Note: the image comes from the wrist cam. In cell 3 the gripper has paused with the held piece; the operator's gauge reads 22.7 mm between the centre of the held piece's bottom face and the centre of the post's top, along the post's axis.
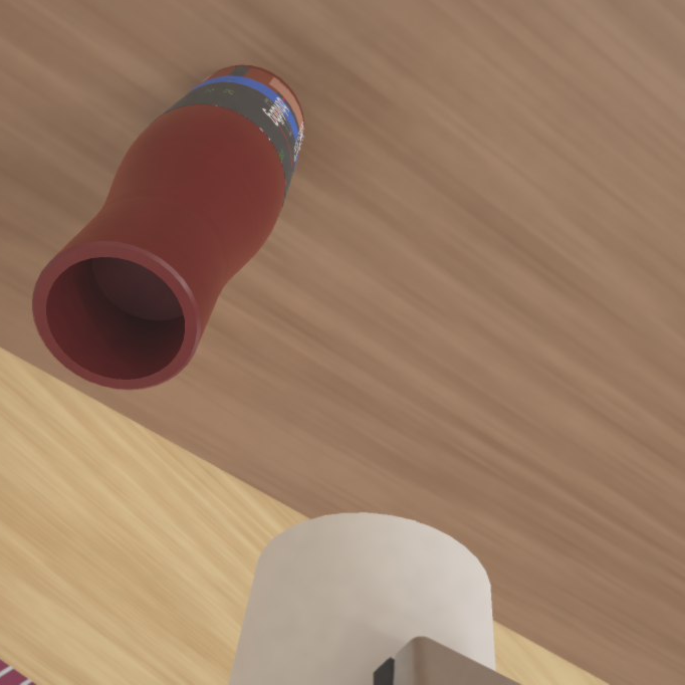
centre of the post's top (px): (115, 320)
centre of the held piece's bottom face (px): (371, 587)
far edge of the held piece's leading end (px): (342, 645)
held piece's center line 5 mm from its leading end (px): (367, 634)
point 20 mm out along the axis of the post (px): (50, 419)
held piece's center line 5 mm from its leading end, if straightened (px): (372, 629)
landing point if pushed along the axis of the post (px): (370, 447)
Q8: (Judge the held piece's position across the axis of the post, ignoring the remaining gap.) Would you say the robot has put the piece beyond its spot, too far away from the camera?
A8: Yes
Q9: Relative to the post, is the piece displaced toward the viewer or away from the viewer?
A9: Away from the viewer
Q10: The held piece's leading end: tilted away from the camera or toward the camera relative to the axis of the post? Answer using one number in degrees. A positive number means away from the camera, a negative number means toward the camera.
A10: -10
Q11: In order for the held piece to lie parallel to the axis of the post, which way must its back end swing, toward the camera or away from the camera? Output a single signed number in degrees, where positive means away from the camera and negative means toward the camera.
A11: -10
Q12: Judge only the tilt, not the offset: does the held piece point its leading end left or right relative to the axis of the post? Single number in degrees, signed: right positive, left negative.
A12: 2
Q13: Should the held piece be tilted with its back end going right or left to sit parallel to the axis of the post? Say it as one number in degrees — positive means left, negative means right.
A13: -2
